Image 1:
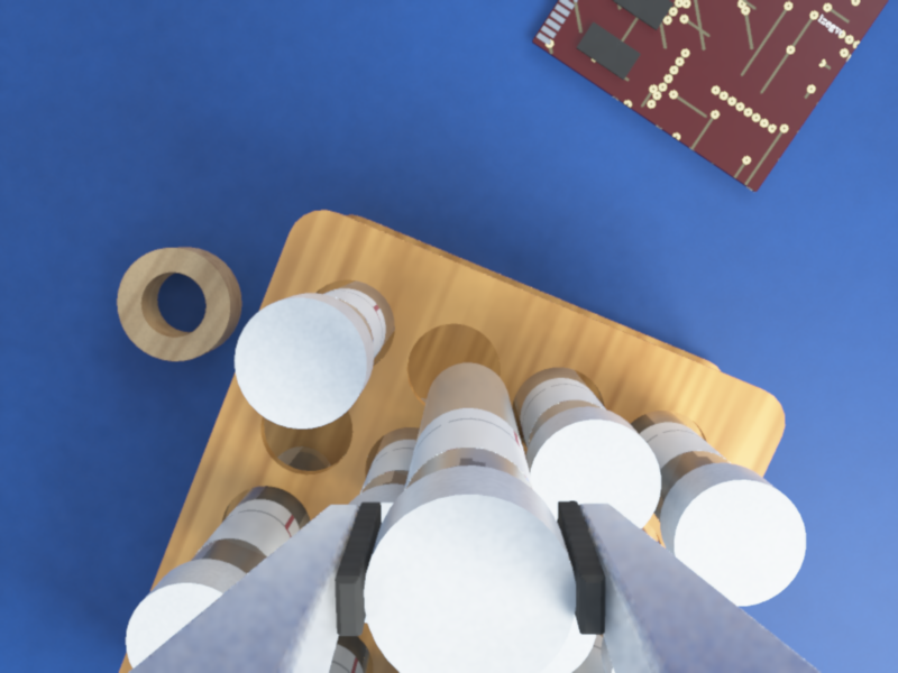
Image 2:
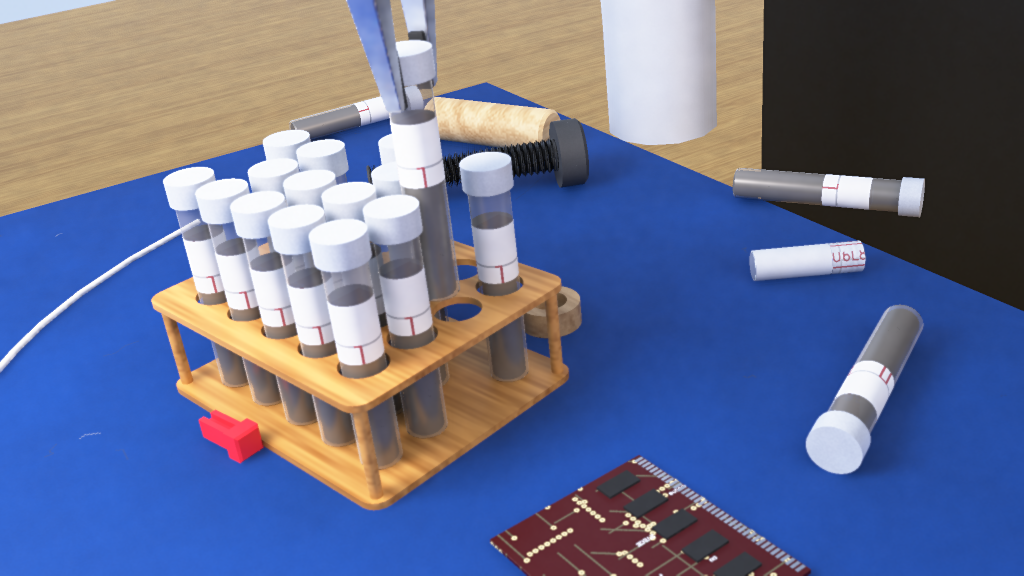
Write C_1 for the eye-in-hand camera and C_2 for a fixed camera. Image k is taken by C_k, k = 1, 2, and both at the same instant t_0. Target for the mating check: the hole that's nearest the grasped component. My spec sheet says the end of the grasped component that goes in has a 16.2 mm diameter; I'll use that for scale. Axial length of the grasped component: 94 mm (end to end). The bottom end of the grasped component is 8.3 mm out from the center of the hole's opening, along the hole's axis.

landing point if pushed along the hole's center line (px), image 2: (441, 311)
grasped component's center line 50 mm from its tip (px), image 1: (468, 469)
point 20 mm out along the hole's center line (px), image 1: (452, 386)
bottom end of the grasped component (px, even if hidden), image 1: (468, 402)
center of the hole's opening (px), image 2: (457, 309)
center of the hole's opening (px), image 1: (453, 370)

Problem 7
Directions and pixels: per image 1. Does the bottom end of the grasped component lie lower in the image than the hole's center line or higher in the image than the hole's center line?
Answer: lower

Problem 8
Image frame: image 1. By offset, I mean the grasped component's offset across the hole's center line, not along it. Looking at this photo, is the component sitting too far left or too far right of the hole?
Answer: It's sitting too far right.

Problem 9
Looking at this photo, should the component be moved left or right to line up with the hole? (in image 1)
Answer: It should be moved left.
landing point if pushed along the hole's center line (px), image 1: (467, 394)
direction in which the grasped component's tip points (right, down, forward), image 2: [0.10, 0.88, 0.47]
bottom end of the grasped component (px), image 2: (439, 292)
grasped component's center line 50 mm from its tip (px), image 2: (421, 170)
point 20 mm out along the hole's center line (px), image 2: (450, 262)
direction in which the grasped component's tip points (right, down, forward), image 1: [0.02, -0.12, 0.99]

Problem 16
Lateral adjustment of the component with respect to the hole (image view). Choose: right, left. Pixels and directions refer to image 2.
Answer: Right

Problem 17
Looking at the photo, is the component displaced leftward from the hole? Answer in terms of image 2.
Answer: Yes
